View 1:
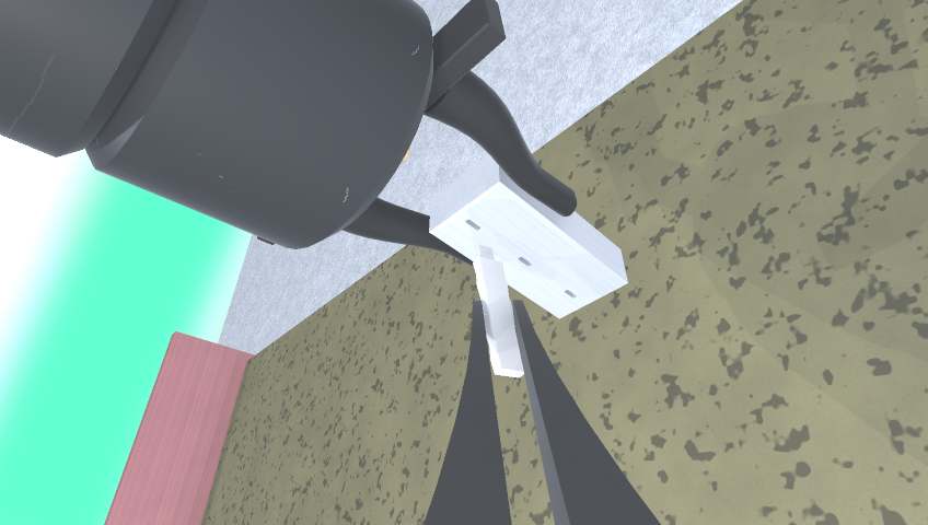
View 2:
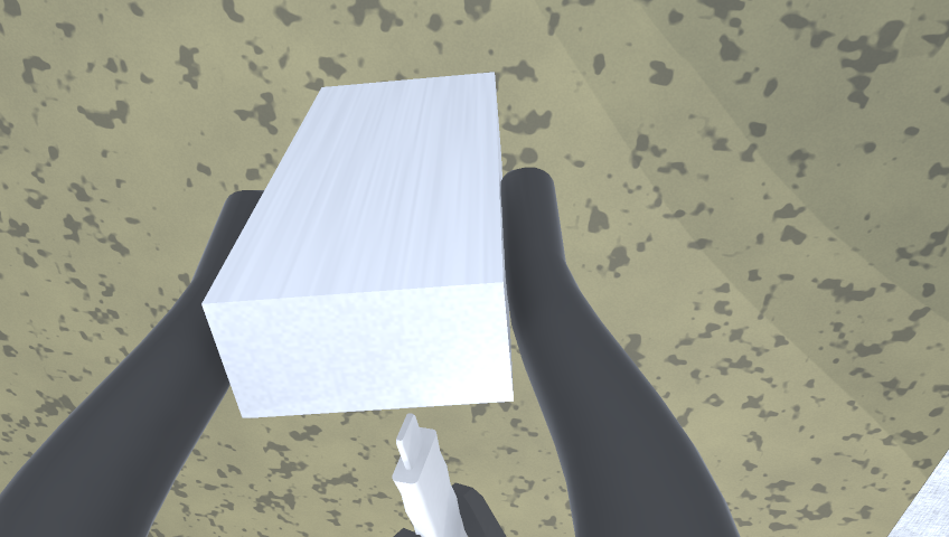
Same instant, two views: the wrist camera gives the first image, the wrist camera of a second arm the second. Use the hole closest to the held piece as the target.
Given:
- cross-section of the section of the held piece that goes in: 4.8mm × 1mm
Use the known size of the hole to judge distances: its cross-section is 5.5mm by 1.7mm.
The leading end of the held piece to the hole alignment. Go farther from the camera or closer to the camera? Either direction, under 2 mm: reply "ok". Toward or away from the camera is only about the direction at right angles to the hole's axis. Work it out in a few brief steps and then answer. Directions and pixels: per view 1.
View 1: tip at (484, 247), hole at (473, 224)
View 2: tip at (404, 426), hole at (366, 376)
Let g be the gap along the axis, d the offset away from view 1's camera, and s the offset to the right in view 1
s ≈ 3.3 mm
In view 1 it looks 6.5 mm out along the axis: 0.71 g + 0.7 d - 0.01 s = 6.5
In view 2 it looks 7.1 mm out along the axis: 0.78 g - 0.56 d - 0.29 s = 7.1
Solving: g = 9.9 mm, d = -0.7 mm
Answer: ok

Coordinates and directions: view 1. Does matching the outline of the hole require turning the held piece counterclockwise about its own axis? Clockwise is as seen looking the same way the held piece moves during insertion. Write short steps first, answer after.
Across its tip, its midline runs from (478, 245) to (490, 248)
Matched to the hole, that would run from (479, 244) to (489, 250)
So it's rolled about 17° counterclockwise
Answer: No

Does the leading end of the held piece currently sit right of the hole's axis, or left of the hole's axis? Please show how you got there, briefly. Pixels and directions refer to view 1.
Tip at (484, 247), hole at (473, 224)
Gap along the axis ≈ 9.9 mm
Pushed straight in, it lands at (484, 223)
Its miss has a component of 11.0 px right
Scale that way ≈ 3.35 px/mm
Offset = 11.0 / 3.35 = 3.3 mm
Answer: Right

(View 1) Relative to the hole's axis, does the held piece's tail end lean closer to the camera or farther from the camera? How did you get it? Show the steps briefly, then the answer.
Tip at (484, 247)
30 mm back along its center line: (502, 336)
If it were straight, that would be at (486, 334)
The difference has a component of 3.4 px farther from the camera
At about 2.2 px/mm, that's 3.4 / 2.2 = 1.5 mm
Its tail end leans asin(1.5 / 30) = 3° that way, so its tip points closer to the camera
Answer: Farther

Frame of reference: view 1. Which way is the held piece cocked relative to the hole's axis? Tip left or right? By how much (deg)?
Left, 8°

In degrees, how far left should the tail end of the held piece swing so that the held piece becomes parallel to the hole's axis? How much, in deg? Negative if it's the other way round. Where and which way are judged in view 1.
8

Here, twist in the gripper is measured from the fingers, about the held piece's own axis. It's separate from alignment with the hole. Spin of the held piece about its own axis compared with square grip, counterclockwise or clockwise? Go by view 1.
Clockwise
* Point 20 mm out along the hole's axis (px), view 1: (473, 276)
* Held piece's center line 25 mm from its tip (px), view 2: (442, 532)
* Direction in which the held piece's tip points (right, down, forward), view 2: [-0.16, -0.75, -0.64]
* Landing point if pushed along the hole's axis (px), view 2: (392, 365)

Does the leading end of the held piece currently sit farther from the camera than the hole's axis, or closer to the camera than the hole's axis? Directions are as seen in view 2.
Farther
